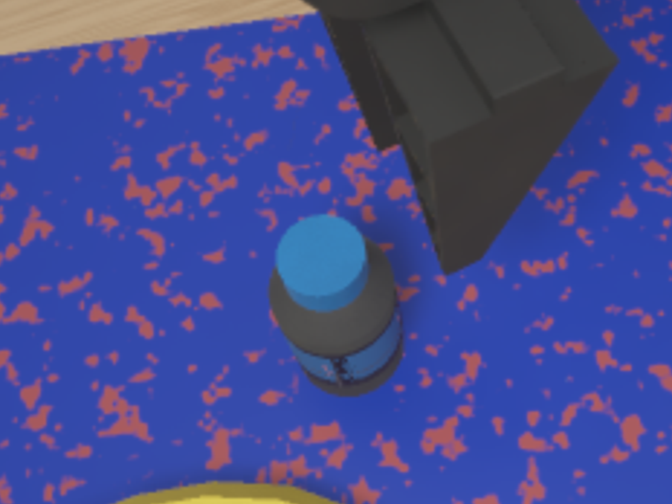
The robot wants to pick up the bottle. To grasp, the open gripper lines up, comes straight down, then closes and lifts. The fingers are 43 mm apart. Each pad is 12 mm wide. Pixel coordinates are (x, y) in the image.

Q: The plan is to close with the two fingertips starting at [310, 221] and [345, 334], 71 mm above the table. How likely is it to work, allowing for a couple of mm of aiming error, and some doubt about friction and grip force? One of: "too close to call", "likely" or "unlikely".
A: likely
